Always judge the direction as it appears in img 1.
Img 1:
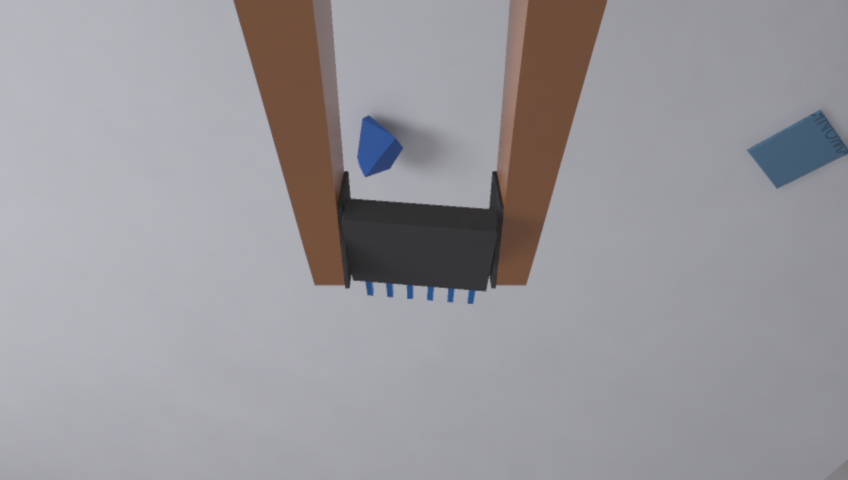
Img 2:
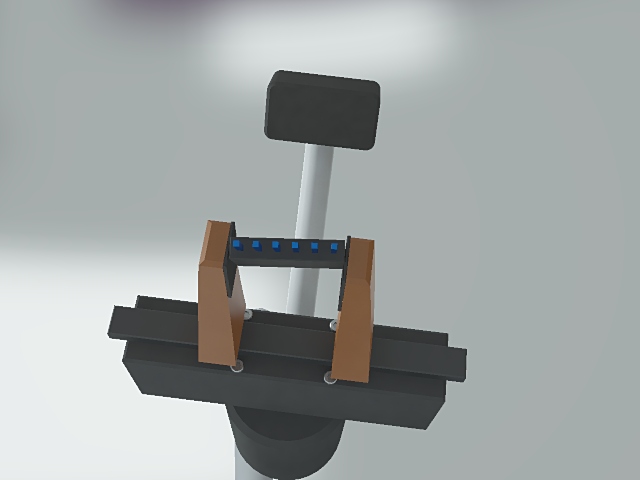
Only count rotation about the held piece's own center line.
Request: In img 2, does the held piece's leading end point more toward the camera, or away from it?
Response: Toward
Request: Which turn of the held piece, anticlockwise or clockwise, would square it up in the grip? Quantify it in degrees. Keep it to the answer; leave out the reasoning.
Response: 5° anticlockwise
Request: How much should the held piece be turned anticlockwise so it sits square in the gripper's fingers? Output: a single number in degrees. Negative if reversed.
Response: 5
